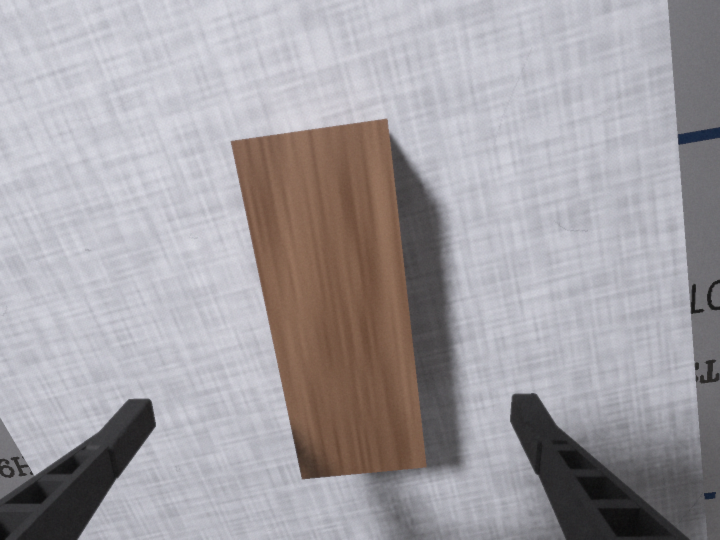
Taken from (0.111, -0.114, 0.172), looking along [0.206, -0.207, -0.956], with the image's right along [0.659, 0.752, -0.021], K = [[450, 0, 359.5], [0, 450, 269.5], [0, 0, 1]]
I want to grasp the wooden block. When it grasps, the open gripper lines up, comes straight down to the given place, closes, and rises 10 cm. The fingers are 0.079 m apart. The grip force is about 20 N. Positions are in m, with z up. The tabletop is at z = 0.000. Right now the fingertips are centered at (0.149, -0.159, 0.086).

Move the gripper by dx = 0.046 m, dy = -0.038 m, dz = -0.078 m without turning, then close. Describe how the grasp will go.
A finger catches its edge, and pushes it aside.

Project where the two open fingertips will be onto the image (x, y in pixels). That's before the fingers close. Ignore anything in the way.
(261, 424) and (446, 421)

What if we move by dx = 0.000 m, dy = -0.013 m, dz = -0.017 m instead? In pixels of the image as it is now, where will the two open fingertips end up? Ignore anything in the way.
(151, 402) and (450, 397)

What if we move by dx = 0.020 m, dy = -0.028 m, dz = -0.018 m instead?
(172, 477) and (452, 475)

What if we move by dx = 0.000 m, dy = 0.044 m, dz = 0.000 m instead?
(294, 292) and (689, 284)

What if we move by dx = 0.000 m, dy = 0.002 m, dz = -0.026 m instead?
(202, 352) and (487, 347)

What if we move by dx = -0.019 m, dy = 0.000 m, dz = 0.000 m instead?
(90, 355) and (458, 349)

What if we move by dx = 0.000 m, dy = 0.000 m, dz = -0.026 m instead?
(196, 357) and (482, 353)

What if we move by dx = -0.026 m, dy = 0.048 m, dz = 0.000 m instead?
(220, 180) and (642, 169)
